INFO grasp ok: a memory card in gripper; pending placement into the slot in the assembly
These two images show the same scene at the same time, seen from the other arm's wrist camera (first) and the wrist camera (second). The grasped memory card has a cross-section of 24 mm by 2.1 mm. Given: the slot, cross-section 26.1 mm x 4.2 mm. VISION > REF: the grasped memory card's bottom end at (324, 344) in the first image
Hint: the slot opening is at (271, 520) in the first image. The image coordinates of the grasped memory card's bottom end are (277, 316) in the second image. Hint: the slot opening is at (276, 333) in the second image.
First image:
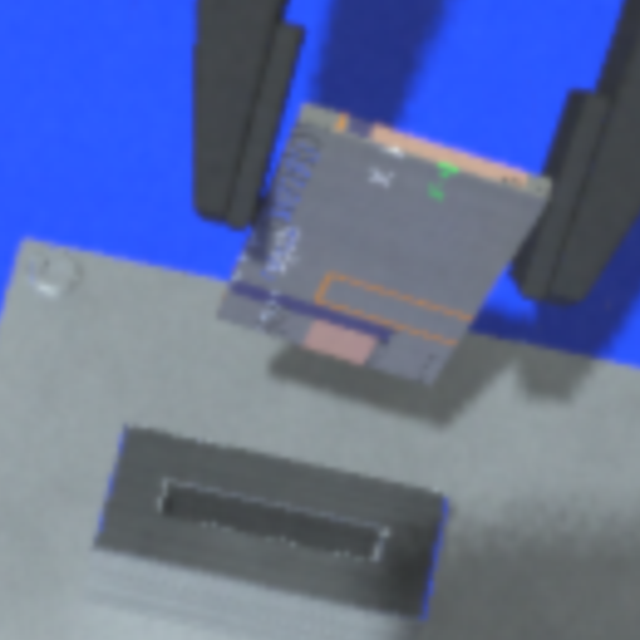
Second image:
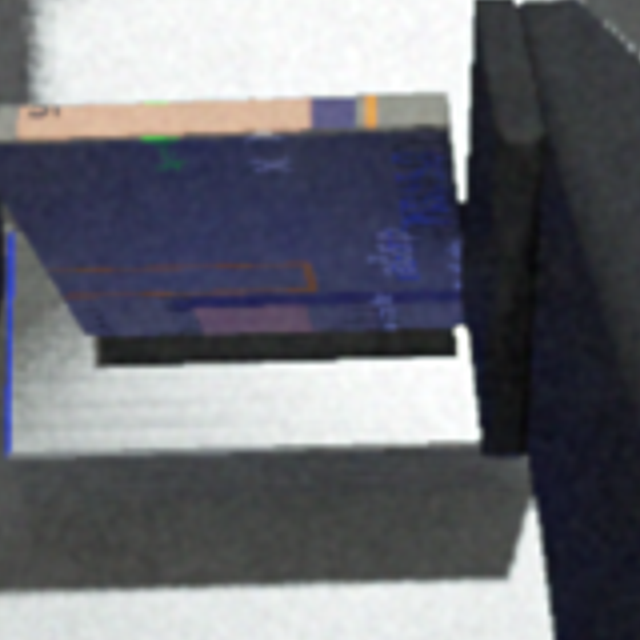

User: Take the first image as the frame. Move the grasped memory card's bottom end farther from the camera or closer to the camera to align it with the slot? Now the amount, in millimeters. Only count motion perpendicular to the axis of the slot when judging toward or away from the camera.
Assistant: 7.1 mm closer
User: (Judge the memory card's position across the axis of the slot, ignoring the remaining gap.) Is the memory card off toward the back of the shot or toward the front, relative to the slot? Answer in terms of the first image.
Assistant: Toward the back
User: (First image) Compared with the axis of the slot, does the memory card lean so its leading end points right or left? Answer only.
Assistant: Left
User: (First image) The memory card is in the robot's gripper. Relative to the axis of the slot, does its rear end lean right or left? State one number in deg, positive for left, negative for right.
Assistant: -6
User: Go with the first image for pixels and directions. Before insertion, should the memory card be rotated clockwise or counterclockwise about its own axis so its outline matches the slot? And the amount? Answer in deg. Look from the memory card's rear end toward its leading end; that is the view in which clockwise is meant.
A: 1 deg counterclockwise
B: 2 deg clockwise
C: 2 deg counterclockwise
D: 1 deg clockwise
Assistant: C
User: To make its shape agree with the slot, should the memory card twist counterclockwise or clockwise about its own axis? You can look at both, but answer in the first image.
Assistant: Counterclockwise
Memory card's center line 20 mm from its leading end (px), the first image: (384, 230)
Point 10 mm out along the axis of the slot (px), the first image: (286, 476)
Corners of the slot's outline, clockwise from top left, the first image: (167, 480), (384, 528), (378, 560), (159, 511)
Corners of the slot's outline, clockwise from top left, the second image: (98, 311), (453, 301), (456, 356), (98, 365)
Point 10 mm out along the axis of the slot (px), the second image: (276, 289)
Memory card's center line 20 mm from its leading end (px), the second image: (237, 202)
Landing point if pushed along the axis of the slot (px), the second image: (278, 427)
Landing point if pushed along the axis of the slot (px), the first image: (284, 468)
